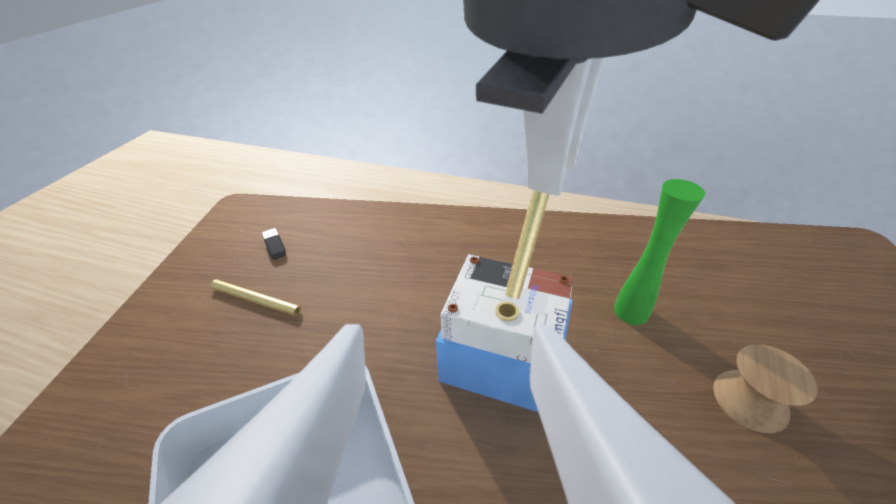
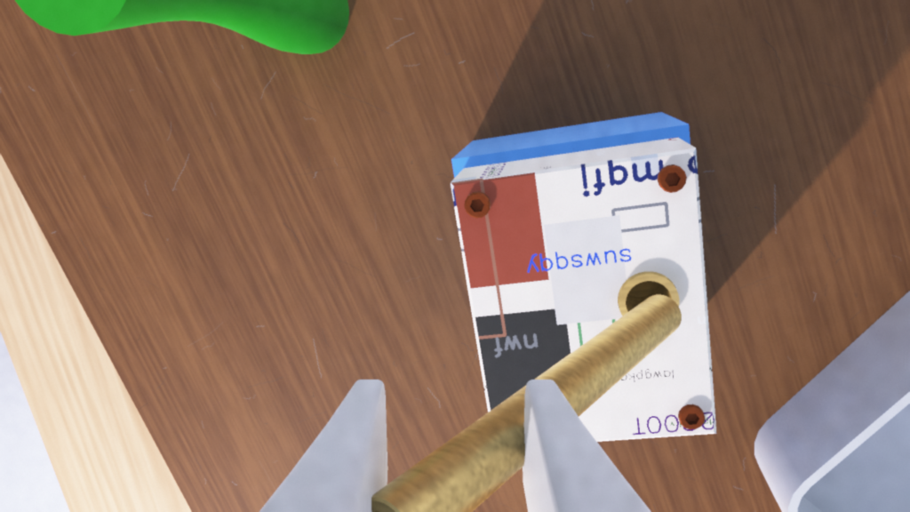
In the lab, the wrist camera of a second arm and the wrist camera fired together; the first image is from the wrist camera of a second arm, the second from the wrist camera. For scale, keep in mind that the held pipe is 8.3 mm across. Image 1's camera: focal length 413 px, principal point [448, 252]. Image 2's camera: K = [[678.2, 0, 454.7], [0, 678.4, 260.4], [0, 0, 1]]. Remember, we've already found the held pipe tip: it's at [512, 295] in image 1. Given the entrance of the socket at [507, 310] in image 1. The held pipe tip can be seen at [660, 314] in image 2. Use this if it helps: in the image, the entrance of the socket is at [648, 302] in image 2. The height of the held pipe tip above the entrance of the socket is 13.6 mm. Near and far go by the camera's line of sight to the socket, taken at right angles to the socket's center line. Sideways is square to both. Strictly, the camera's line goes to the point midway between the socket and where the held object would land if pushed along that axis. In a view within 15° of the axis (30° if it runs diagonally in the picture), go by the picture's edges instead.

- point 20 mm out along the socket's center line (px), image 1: [510, 285]
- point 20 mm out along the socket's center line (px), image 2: [662, 336]
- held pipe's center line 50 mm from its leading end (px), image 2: [536, 414]
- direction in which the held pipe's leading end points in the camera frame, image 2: [0.59, -0.22, 0.77]
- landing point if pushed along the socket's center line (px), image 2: [652, 293]
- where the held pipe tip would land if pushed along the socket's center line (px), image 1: [510, 312]
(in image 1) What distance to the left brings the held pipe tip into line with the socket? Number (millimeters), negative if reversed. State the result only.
2
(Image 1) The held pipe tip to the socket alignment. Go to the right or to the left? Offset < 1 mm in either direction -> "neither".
left
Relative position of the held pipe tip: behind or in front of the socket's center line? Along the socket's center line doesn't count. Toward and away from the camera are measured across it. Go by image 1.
in front
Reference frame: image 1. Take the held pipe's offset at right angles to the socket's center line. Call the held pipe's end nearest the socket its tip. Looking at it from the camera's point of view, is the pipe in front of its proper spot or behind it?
front
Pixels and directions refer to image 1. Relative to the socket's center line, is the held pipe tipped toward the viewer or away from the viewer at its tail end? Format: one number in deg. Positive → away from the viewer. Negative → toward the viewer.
27
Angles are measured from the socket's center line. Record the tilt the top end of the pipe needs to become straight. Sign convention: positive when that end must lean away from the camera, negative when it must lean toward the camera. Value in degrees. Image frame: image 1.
-27°
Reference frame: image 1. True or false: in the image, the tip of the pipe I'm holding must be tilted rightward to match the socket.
True
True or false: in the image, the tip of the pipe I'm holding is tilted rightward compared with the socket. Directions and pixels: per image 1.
False
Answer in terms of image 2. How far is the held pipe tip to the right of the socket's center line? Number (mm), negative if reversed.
1
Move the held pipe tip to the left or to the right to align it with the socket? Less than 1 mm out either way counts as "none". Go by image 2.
left
